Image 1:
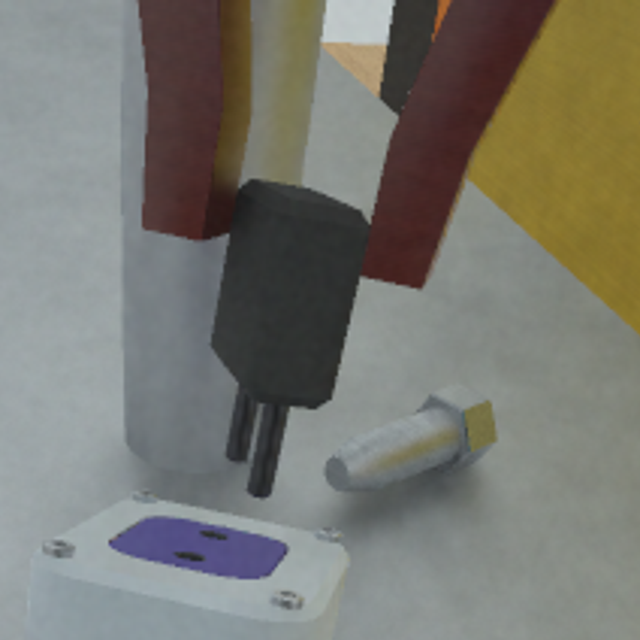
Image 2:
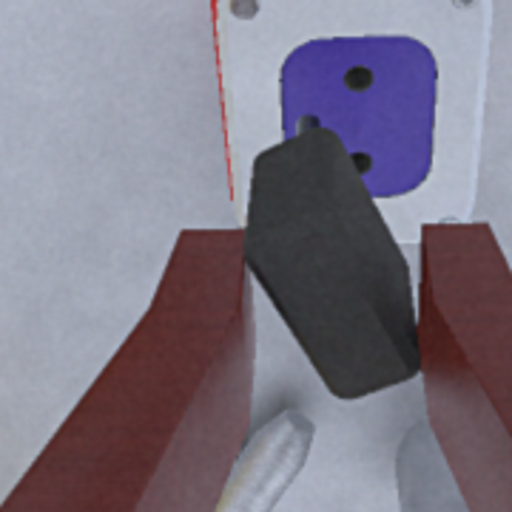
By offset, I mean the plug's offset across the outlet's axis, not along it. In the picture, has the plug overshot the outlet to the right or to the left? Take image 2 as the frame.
It has overshot to the left.
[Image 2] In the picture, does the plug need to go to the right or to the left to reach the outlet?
It needs to go to the right.
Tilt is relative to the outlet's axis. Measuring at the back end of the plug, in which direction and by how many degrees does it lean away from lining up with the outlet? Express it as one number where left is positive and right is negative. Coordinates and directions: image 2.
+2°
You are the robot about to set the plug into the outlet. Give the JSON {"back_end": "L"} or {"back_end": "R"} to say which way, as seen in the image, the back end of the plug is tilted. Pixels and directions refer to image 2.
{"back_end": "L"}
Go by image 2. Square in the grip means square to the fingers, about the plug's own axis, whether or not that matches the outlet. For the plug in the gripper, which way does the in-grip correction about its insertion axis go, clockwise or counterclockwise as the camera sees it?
clockwise
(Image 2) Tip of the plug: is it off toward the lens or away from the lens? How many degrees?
Away from the lens, 6°
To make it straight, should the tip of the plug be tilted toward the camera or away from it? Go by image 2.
The tip should be tilted 6° toward the camera.
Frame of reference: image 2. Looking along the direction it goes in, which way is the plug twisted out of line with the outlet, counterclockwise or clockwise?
It's twisted 25° counterclockwise out of line.
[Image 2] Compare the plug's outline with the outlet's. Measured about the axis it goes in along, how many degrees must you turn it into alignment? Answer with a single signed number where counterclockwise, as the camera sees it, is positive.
-25 degrees
